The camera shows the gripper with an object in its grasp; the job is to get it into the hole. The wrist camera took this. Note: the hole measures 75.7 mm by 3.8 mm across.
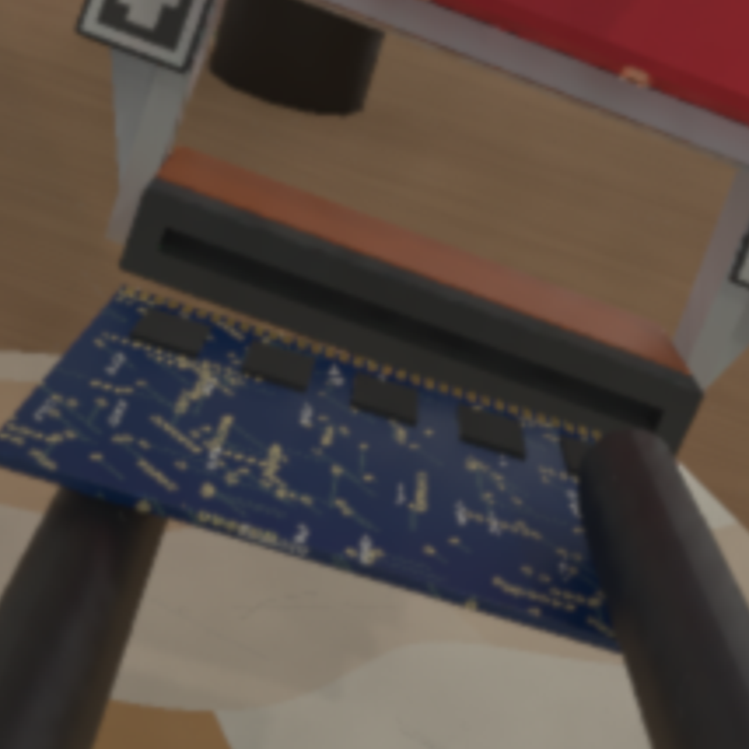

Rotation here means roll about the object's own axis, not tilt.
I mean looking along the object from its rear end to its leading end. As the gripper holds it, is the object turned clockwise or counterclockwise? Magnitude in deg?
clockwise, 17 degrees
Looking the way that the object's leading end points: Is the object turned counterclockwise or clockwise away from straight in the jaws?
clockwise
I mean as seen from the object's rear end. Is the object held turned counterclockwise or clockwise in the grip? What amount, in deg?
clockwise, 17 degrees
